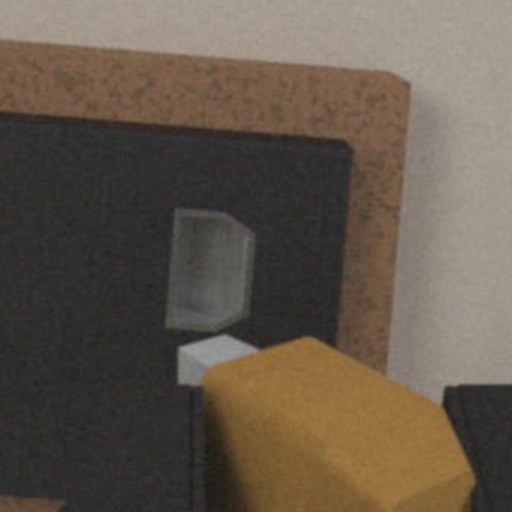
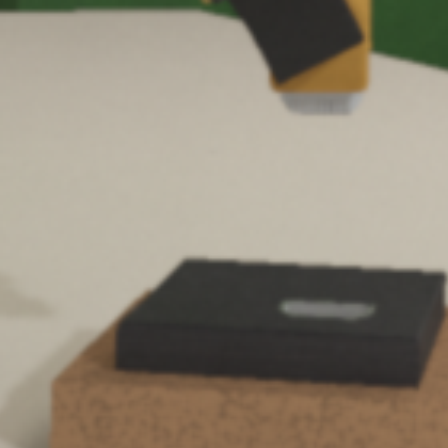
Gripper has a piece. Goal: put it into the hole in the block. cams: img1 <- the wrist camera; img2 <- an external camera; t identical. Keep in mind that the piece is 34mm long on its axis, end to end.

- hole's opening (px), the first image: (211, 271)
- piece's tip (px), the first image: (215, 407)
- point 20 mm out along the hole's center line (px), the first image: (213, 315)
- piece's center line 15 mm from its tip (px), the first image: (297, 465)
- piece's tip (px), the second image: (322, 97)
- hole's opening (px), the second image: (326, 309)
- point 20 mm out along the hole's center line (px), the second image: (328, 216)
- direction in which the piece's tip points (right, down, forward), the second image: [0.06, 0.77, 0.63]
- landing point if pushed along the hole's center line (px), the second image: (317, 309)
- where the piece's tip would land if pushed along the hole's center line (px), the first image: (210, 282)

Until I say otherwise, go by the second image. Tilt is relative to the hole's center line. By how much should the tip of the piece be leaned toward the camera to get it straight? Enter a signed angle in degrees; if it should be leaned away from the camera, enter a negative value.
34°

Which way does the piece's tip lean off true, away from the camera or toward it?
Away

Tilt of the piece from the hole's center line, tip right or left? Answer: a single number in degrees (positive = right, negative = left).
3

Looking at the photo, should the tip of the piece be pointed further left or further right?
It should be pointed further left.

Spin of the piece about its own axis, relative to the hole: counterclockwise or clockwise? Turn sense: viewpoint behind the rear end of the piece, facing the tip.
counterclockwise

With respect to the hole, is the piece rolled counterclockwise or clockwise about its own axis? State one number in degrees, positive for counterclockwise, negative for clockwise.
5
